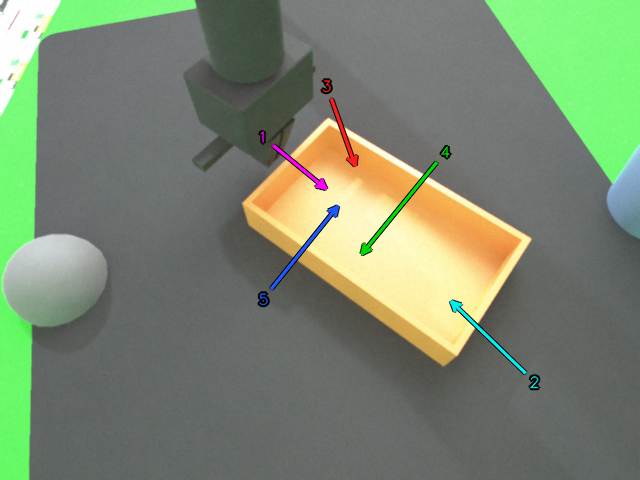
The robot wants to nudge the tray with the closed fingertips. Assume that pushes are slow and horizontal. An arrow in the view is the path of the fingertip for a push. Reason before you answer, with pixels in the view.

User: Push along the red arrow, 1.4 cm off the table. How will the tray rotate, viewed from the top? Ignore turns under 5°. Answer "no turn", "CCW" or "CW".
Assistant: Center of mass: (379, 235)
Path: (331, 99) to (354, 165)
Looking along the push, its line passes 0.1 cm right of the center of mass.
The fingertip meets that side 52° from head-on, so it slides along it, and the force ends up right of the center of mass.
That turns it counterclockwise.
Answer: CCW
